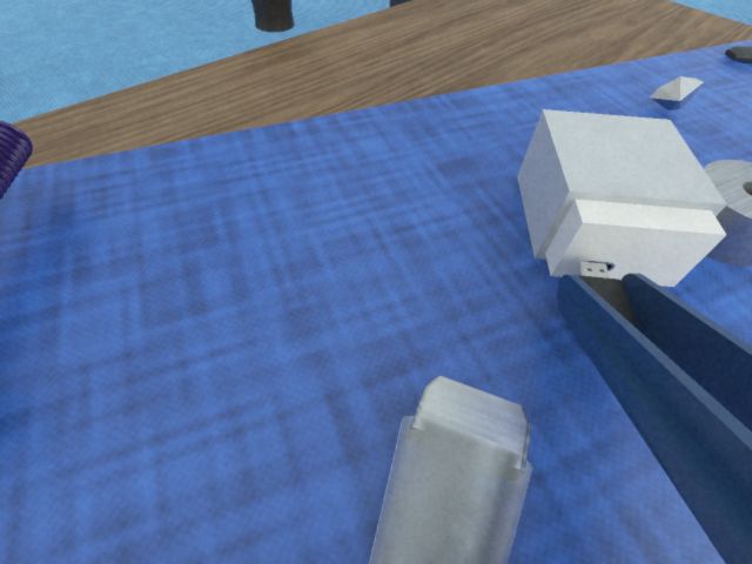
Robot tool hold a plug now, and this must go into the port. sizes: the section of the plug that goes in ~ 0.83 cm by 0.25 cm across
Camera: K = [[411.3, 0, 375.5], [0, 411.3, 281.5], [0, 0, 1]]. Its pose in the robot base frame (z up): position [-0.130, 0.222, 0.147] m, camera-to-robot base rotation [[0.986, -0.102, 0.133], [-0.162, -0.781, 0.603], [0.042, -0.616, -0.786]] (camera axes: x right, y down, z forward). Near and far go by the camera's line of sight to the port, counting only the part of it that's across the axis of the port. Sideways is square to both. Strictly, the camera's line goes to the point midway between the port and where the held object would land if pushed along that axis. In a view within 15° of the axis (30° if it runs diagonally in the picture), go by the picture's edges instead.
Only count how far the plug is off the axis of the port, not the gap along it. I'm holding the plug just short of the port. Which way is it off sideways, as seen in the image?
Left.
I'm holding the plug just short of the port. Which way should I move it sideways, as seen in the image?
Right.
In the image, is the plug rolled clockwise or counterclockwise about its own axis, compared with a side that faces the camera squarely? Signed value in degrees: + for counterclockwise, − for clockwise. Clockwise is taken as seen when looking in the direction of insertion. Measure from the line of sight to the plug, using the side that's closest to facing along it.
-29
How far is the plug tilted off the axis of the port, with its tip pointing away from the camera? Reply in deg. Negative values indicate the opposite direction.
2
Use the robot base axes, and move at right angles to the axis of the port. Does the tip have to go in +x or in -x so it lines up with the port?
+x
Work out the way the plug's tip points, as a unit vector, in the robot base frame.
[0.29, 0.96, 0.00]
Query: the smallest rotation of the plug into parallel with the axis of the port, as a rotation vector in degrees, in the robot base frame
[0, 0, 3]
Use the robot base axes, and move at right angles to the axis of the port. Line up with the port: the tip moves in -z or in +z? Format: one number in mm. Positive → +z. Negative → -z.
-2
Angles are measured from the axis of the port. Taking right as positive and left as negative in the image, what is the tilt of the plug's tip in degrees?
3°
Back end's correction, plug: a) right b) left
a
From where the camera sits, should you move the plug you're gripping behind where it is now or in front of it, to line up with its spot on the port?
Behind
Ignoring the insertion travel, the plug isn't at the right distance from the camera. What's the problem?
It's too close to the camera.
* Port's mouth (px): [597, 266]
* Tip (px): [591, 264]
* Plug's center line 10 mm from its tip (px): [598, 289]
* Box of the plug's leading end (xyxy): [578, 261, 606, 268]
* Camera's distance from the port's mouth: 15.1 cm
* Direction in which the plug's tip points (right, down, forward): [0.13, -0.77, 0.62]
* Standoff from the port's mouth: 2 mm
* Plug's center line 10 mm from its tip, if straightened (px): [600, 290]
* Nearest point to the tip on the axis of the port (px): [598, 270]
